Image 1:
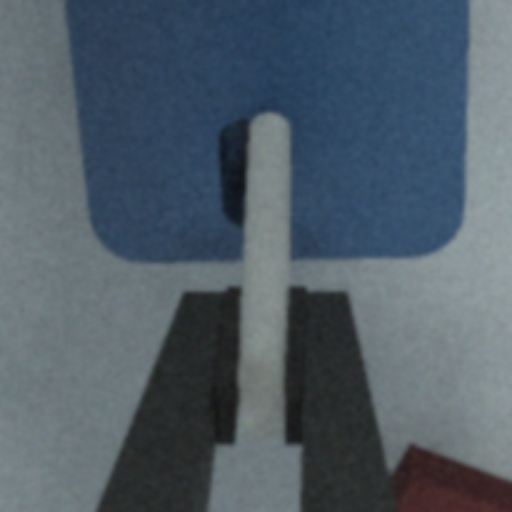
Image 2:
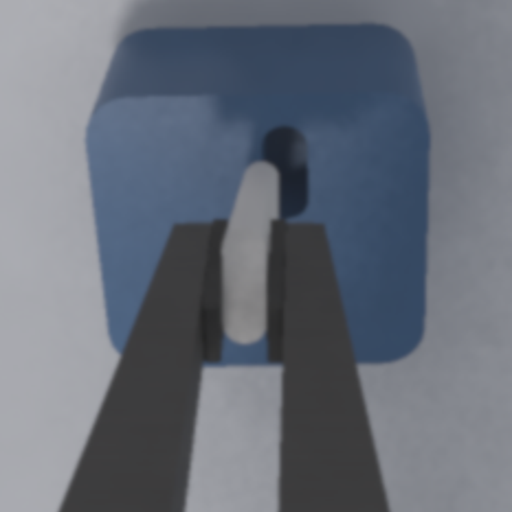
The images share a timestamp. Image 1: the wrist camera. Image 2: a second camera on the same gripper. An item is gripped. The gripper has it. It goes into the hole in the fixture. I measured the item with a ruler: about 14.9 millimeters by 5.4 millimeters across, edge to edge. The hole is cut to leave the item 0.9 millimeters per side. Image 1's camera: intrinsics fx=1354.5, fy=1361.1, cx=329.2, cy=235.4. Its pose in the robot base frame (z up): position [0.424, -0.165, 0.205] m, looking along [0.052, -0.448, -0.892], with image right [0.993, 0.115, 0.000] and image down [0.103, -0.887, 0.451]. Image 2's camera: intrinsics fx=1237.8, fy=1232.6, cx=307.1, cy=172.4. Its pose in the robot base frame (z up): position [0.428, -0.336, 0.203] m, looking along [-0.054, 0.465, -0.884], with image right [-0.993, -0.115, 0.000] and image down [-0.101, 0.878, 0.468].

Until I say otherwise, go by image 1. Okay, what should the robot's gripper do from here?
Tilt the item's rear end 3° left and 16° closer to the camera, pivoting on its tip. Move the item 3 mm left and 5 mm farther from the camera. Then slide it straight in.
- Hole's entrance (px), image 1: [245, 174]
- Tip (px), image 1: [270, 156]
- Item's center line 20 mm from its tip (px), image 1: [267, 257]
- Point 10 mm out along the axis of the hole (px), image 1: [241, 205]
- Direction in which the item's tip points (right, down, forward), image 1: [-0.01, -0.69, 0.73]
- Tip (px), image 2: [261, 208]
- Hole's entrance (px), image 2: [285, 173]
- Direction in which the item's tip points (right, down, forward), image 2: [0.01, -0.20, 0.98]
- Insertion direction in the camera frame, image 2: [0.00, -0.47, 0.88]
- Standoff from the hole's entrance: 4 mm
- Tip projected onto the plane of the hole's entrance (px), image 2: [262, 197]
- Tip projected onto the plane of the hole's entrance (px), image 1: [271, 146]

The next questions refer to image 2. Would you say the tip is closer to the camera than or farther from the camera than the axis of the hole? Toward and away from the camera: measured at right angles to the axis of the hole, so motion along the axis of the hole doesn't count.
Farther

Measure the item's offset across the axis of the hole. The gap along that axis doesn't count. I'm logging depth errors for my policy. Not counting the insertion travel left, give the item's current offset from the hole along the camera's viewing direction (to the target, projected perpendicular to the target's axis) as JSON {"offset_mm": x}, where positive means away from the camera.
{"offset_mm": 5}

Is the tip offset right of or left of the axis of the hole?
Left

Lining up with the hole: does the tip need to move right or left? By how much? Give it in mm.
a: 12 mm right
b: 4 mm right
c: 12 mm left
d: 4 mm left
b
